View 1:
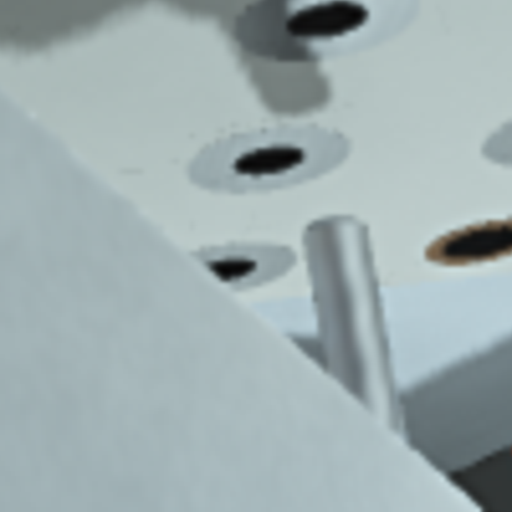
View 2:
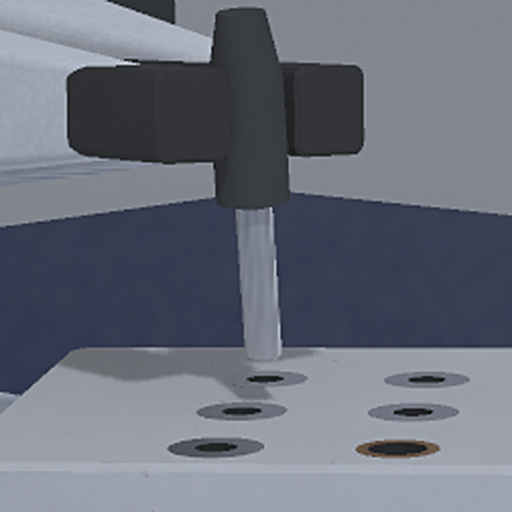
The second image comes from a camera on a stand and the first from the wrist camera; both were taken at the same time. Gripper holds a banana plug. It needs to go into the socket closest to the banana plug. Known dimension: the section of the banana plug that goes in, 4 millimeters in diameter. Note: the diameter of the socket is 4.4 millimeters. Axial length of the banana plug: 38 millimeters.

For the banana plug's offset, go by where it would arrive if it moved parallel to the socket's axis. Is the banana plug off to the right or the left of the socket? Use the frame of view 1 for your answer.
It's off to the right.

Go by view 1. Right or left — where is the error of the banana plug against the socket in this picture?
Right

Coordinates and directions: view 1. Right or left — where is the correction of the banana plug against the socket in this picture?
Left

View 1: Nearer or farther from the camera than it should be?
nearer

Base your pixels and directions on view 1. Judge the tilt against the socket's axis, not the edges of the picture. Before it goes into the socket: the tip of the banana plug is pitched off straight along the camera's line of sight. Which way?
Toward the lens

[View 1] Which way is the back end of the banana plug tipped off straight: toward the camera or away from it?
The back end is tipped away from the camera.

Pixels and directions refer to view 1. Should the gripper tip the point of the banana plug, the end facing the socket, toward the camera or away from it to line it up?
Away from it

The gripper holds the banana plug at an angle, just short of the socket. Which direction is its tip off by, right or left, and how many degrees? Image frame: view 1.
Right, 3.1 degrees
